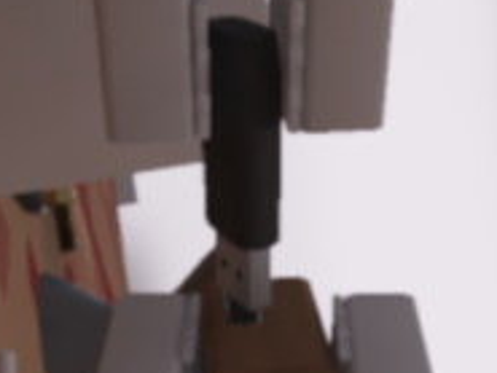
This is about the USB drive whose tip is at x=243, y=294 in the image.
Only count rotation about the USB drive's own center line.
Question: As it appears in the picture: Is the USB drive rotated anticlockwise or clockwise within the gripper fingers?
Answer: Anticlockwise

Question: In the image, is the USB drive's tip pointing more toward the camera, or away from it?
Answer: Away

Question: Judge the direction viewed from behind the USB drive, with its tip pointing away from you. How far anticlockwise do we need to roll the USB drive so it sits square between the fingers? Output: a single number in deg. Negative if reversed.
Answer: -22

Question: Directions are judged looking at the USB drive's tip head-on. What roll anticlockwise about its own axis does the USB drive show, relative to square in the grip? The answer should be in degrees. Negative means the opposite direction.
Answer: -22
